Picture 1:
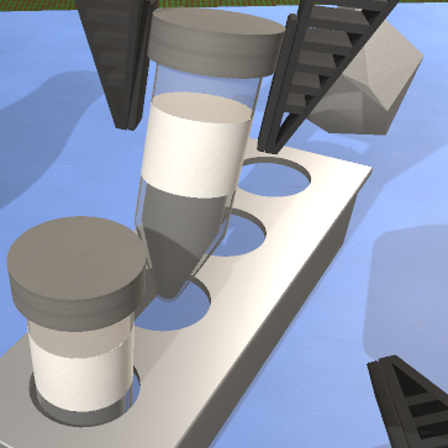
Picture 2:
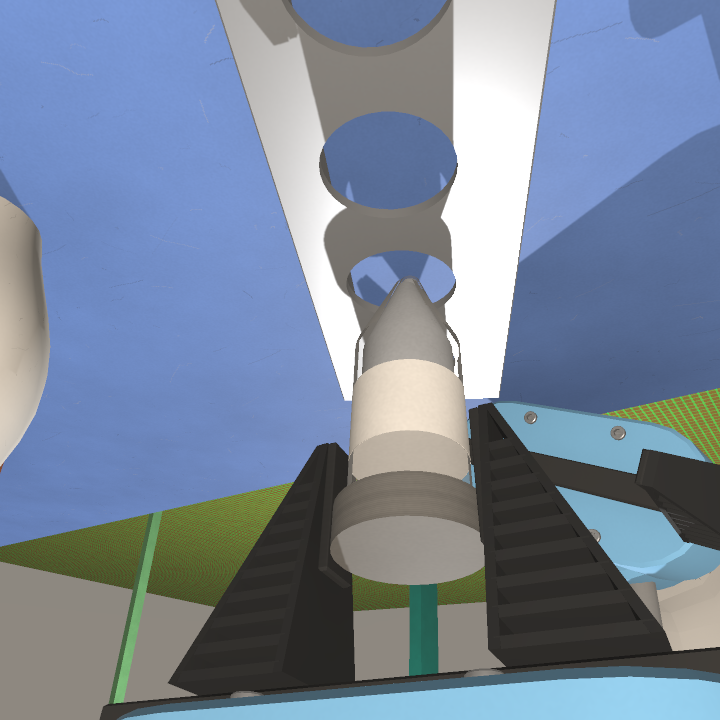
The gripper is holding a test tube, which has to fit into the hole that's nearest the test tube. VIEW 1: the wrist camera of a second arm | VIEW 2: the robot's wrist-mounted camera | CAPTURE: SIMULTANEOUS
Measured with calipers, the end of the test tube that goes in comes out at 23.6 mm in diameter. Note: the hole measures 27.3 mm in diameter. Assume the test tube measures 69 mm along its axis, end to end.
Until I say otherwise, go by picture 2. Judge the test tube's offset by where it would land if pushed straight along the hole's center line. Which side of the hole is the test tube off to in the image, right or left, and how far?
Right, 1.4 mm
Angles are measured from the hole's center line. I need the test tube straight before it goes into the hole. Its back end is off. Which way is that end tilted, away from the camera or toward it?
Toward the camera.
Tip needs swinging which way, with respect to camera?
Toward the camera.
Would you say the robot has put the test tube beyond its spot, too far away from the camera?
No
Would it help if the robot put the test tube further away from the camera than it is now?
Yes
